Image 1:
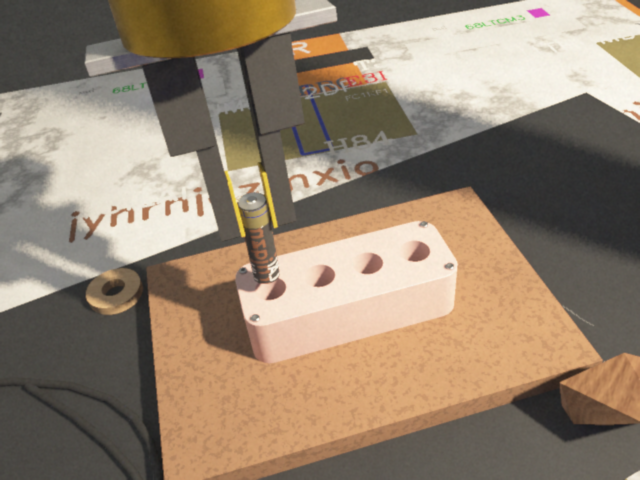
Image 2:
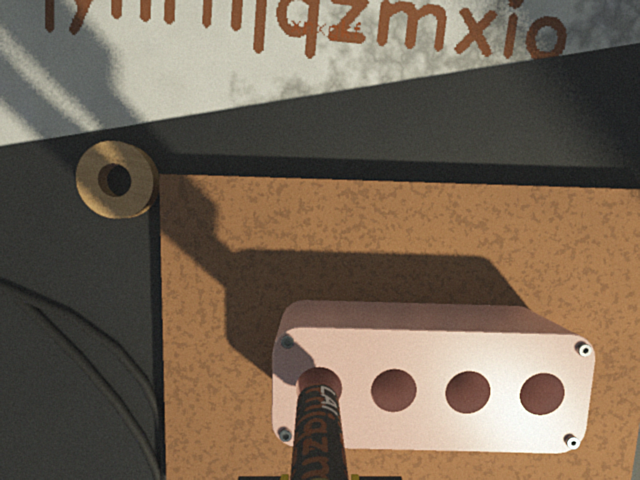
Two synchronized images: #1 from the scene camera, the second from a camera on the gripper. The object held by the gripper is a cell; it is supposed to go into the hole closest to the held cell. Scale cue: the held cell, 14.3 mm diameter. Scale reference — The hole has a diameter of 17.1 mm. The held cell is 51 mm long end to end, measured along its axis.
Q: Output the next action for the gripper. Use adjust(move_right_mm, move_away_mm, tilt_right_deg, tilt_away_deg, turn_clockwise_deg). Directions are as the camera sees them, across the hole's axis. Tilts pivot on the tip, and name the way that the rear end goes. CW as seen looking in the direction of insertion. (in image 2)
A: adjust(0.5, 0.8, -1, 0, 0)
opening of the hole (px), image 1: (270, 288)
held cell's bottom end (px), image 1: (266, 274)
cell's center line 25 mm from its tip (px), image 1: (259, 239)
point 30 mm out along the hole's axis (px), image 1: (262, 248)
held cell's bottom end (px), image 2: (317, 403)
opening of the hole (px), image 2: (319, 388)
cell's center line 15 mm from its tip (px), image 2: (318, 433)
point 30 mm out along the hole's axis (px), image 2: (319, 449)
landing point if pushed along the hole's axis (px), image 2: (317, 386)
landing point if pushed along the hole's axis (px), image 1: (269, 287)
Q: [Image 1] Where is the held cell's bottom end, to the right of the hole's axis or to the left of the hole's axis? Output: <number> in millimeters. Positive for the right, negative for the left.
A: -0.5
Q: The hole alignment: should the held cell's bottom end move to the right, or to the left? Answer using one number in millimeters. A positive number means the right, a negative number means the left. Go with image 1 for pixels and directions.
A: 0.5
